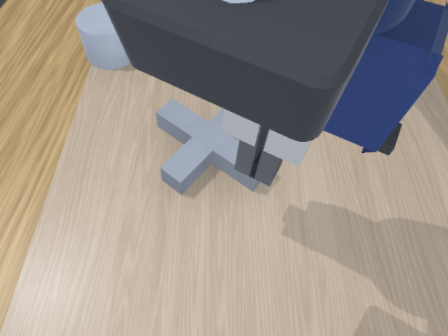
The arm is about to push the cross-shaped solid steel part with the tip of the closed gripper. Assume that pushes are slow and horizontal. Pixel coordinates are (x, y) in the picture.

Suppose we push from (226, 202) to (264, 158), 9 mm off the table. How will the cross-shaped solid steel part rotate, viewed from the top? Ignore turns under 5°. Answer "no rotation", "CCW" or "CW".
CCW
